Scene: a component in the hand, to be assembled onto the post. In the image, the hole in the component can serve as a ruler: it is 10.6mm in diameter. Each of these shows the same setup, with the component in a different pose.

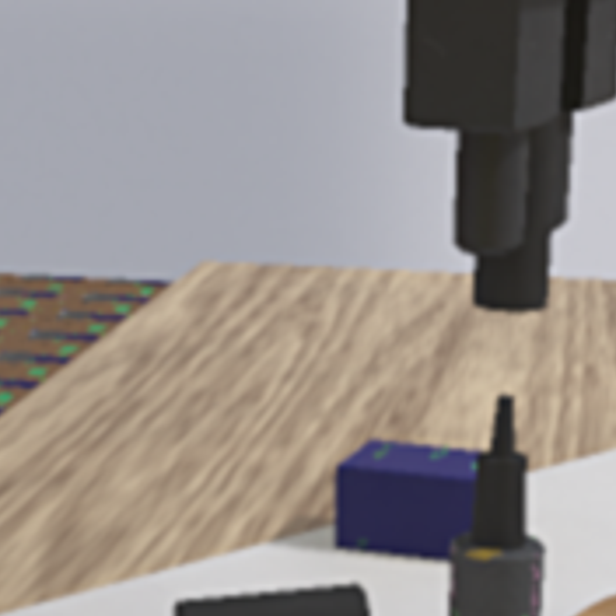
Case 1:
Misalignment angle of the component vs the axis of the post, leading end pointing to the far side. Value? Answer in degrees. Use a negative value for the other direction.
0

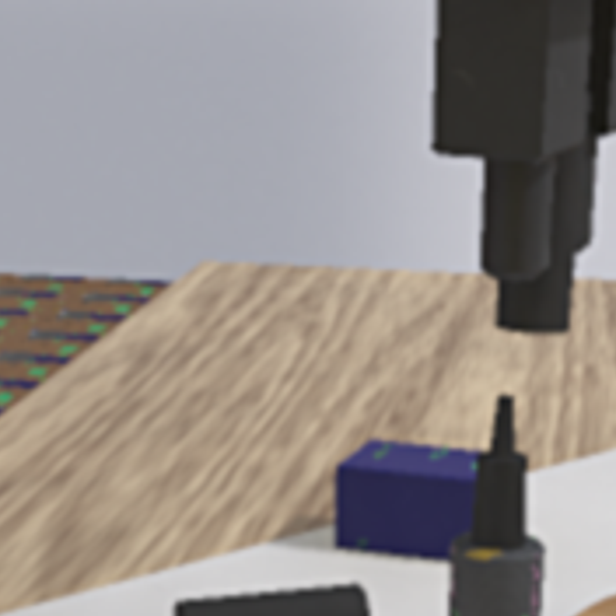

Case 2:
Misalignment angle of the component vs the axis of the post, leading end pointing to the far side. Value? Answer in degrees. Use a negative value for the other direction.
-3

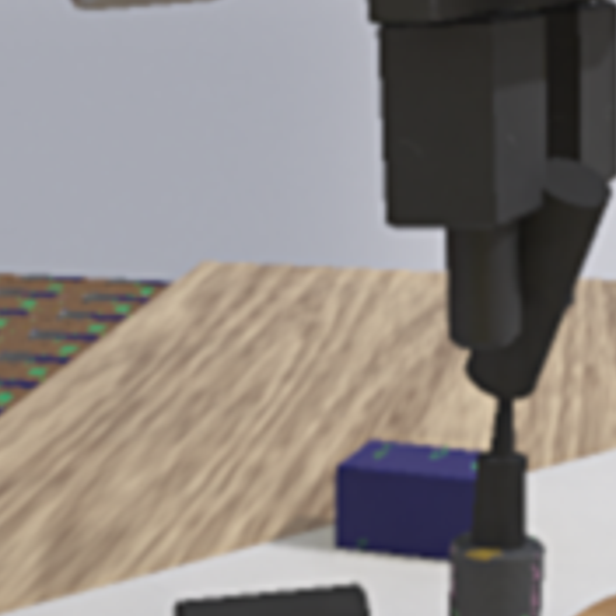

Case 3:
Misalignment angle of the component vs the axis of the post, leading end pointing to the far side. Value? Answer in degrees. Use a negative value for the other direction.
23

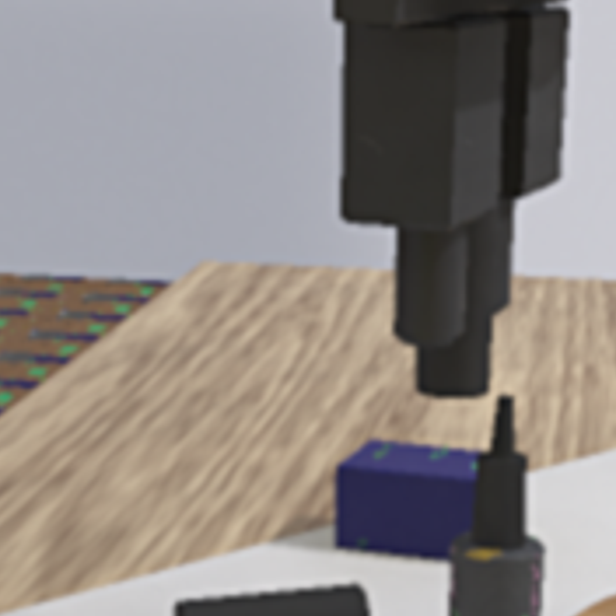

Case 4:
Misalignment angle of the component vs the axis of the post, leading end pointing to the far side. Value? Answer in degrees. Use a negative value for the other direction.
0

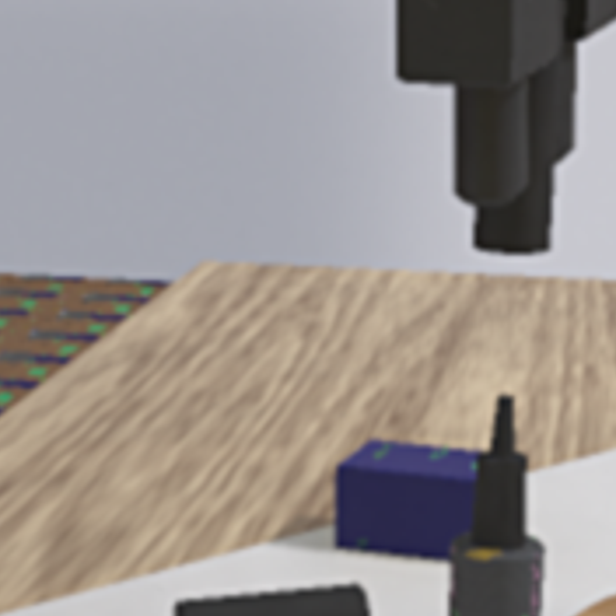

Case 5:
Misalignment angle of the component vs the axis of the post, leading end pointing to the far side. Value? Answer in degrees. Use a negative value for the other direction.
0

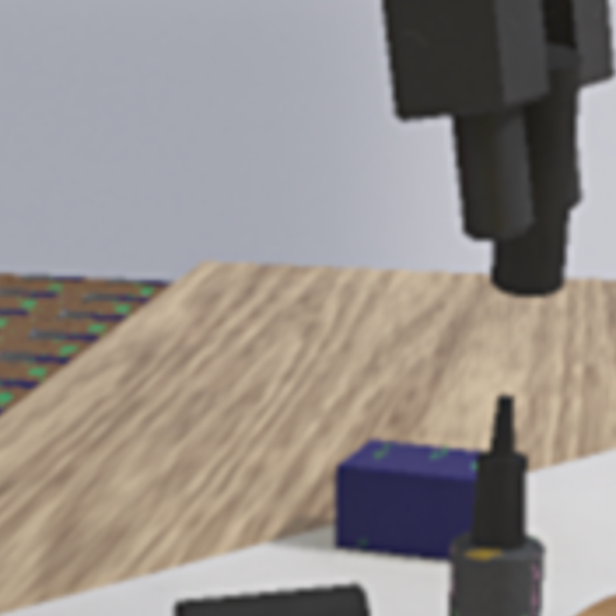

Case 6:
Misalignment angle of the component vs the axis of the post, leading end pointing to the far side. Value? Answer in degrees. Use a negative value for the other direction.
14

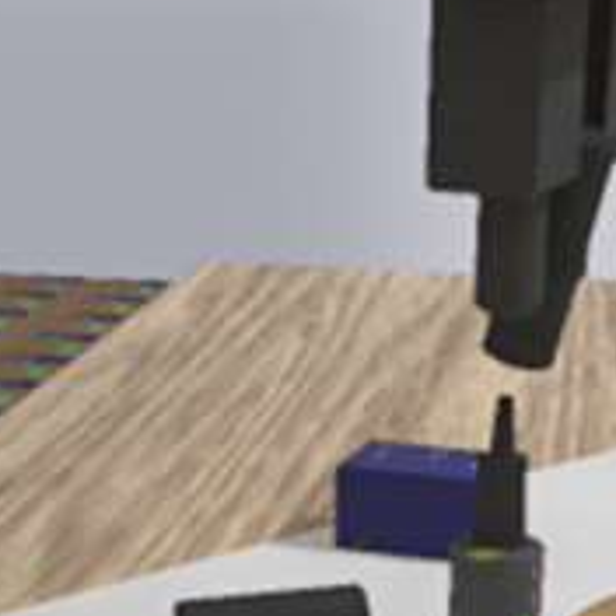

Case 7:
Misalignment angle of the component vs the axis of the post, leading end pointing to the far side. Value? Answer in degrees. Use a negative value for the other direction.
8

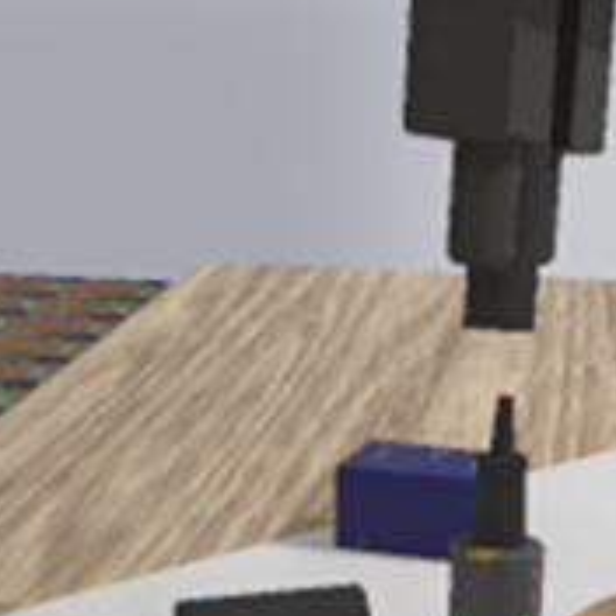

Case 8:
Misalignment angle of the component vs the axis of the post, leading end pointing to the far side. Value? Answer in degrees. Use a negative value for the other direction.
-8
